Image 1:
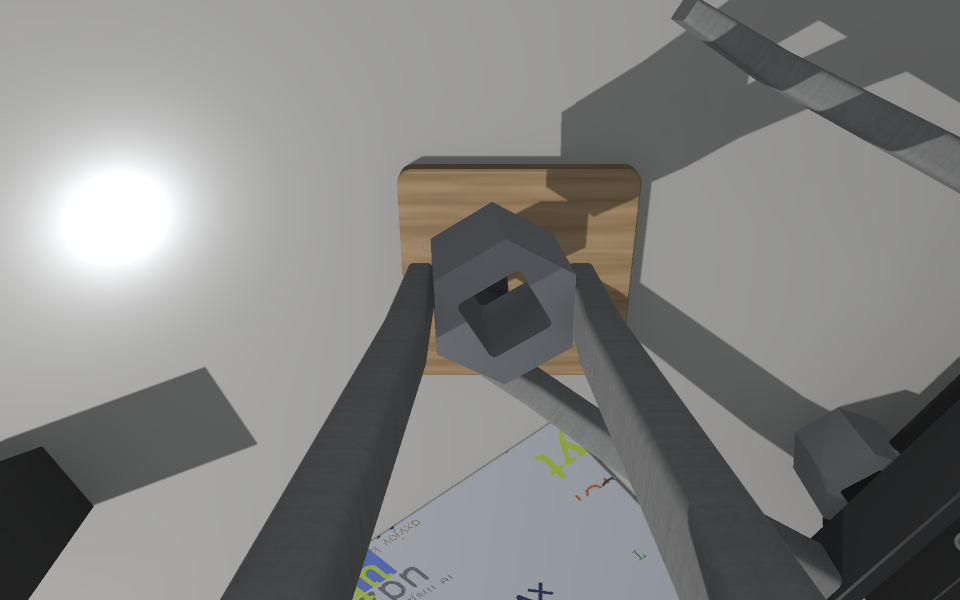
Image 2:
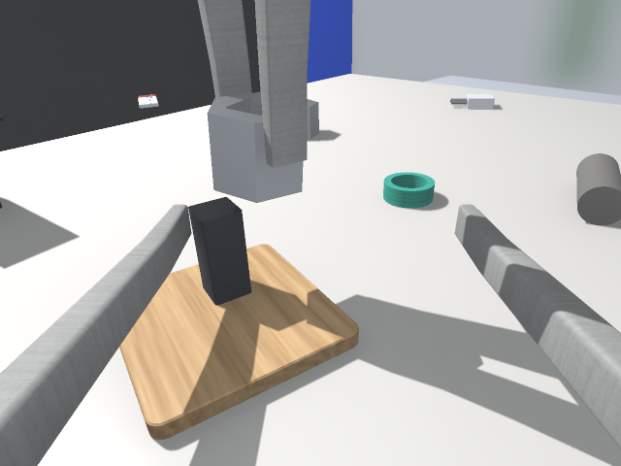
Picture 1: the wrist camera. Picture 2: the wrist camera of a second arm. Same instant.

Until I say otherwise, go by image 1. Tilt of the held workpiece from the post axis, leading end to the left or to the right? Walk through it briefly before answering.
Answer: Leading end at [492, 268]
20 mm back along its center line: [503, 309]
If it were straight, that would be at [493, 312]
The difference has a component of 9.8 px to the right
At about 5.41 px/mm, that's 9.8 / 5.41 = 1.8 mm
Its rear end leans asin(1.8 / 20) = 5° that way, so its leading end points to the left
Final answer: left
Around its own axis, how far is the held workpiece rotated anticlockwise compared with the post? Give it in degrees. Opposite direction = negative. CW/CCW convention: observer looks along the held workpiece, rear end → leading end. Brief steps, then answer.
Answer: Across its leading end, its midline runs from [437, 300] to [549, 235]
Matched to the post, that would run from [427, 270] to [556, 266]
So it's rolled about 31° anticlockwise
Final answer: +31
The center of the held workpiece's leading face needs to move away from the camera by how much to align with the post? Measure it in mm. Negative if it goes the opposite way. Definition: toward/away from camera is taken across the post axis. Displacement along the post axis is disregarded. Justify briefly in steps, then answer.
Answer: Image 1: leading end at [492, 268], post at [480, 314]
Image 2: leading end at [259, 180], post at [214, 208]
Let g be the gap along the axis, d the offset away from image 1's camera, and s the offset to the right in image 1
s ≈ 2.7 mm
In image 1 it looks -9.7 mm out along the axis: 0.47 g + 0.88 d - 0.02 s = -9.7
In image 2 it looks 6.6 mm out along the axis: 0.91 g - 0.13 d - 0.39 s = 6.6
Solving: g = 6.4 mm, d = -14.4 mm
Final answer: +14.4
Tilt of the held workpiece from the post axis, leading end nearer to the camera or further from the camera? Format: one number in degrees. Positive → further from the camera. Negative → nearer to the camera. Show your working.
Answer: If it were straight, the held workpiece would be seen about 24° from end-on
It's seen about 23° from end-on
Its rear end leans 24 - 23 = 1° nearer to the camera, so its leading end points further from the camera
Final answer: +1
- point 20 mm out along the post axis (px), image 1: [480, 360]
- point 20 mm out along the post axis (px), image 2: [204, 143]
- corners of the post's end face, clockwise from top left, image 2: [187, 206], [226, 196], [242, 210], [201, 222]
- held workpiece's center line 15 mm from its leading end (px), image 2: [258, 132]
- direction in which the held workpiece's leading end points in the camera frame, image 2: [-0.04, 0.85, 0.53]
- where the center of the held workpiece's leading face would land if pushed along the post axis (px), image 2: [261, 199]
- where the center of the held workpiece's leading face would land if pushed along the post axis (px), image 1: [491, 256]
